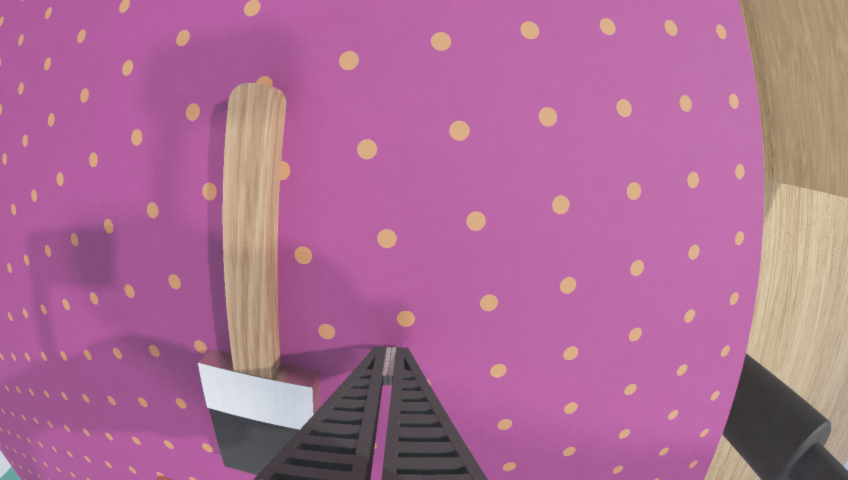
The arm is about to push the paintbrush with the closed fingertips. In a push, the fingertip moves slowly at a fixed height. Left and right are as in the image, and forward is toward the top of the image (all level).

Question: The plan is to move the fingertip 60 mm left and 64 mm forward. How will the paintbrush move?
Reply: It slides, and turns counterclockwise by about 15° (seen from above).
